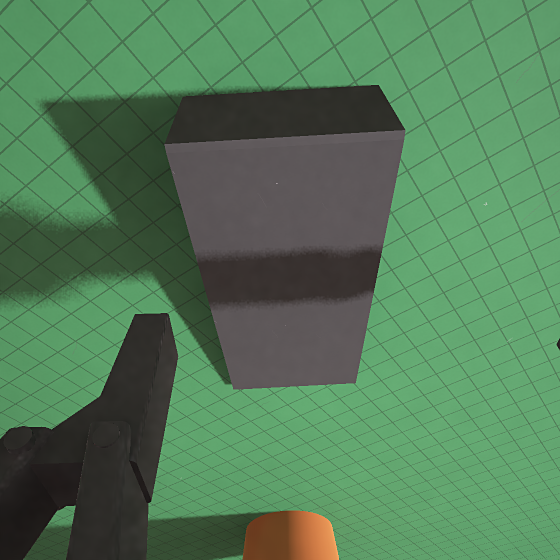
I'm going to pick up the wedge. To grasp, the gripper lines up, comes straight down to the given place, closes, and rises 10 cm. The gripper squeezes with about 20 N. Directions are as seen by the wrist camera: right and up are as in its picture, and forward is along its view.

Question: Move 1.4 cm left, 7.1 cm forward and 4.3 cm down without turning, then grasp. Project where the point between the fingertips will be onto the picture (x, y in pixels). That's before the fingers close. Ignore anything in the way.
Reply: (301, 419)

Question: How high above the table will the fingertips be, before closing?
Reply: 1.5 cm

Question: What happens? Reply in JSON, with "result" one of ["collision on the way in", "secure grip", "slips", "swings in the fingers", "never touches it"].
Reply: {"result": "never touches it"}
